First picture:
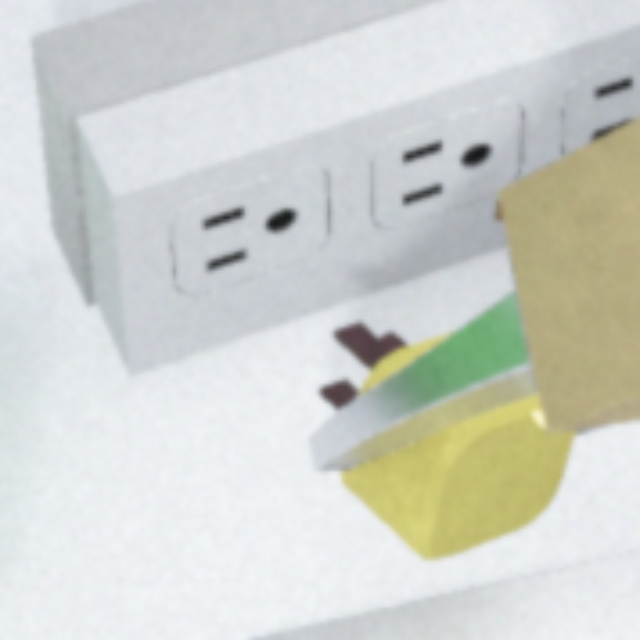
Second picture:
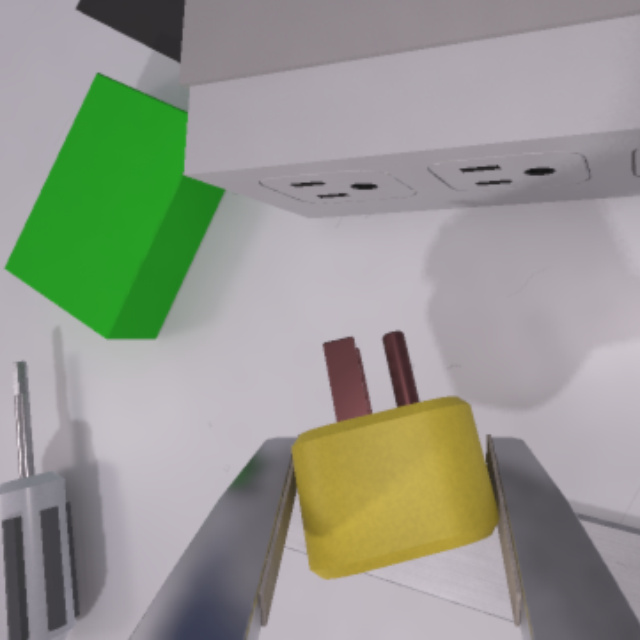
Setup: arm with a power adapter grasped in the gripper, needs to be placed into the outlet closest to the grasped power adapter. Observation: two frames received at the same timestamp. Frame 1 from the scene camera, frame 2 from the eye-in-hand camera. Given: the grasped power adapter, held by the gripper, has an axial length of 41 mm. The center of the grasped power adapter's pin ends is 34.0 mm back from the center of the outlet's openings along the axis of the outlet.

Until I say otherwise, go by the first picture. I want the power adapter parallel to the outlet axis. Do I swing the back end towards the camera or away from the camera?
Away
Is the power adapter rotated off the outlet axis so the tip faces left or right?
Left
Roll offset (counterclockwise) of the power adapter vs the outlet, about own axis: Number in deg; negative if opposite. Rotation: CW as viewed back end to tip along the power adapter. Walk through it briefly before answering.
Across its tip, its midline runs from [351, 380] to [367, 317]
Matched to the outlet, that would run from [362, 375] to [357, 322]
So it's rolled about 20° clockwise
Answer: -20
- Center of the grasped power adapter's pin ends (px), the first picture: [359, 349]
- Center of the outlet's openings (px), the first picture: [251, 230]
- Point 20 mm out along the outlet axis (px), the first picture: [291, 311]
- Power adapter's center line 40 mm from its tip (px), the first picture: [503, 478]
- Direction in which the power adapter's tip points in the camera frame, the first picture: [-0.66, -0.48, 0.57]
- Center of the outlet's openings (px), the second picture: [340, 188]
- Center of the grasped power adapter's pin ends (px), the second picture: [365, 339]
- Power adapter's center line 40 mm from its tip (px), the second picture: [408, 547]
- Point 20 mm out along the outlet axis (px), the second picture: [339, 275]
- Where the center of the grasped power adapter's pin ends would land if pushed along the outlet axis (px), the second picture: [367, 183]
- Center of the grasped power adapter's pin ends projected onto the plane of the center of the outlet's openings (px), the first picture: [289, 211]
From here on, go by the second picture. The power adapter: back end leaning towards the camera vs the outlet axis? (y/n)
Yes
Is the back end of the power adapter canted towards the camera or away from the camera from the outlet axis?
Towards
